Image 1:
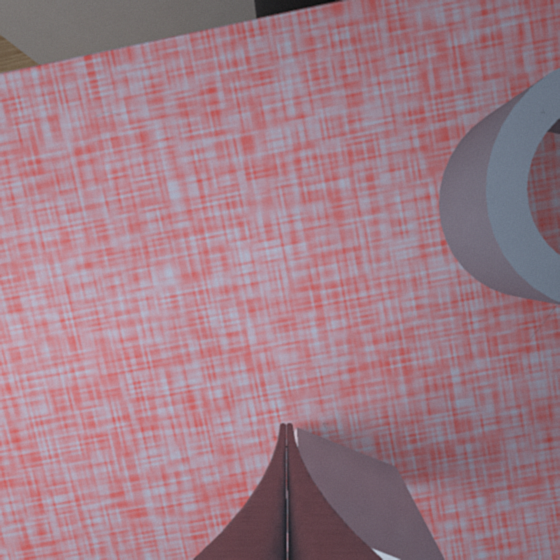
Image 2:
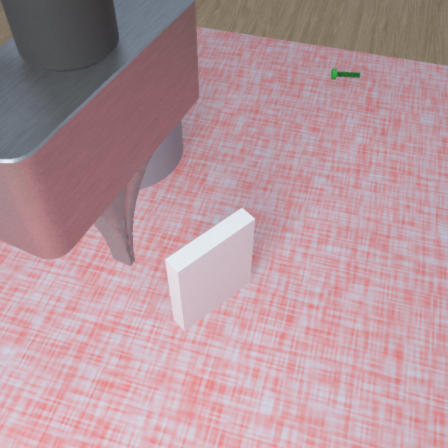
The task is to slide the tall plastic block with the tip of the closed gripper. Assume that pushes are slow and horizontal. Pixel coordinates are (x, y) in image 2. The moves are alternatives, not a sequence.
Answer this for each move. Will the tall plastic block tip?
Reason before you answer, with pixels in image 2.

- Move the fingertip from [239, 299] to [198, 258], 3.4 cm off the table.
Center of mass: [212, 271]
The push is 3.4 cm up, and the edge of the base is 0.6 cm past the center of mass.
Tipping takes table friction over about 0.2, and most tables have more.
Answer: Yes.

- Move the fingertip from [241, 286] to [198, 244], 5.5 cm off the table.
Center of mass: [212, 271]
The push is 5.5 cm up, and the edge of the base is 0.6 cm past the center of mass.
Tipping takes table friction over about 0.1, and most tables have more.
Answer: Yes.
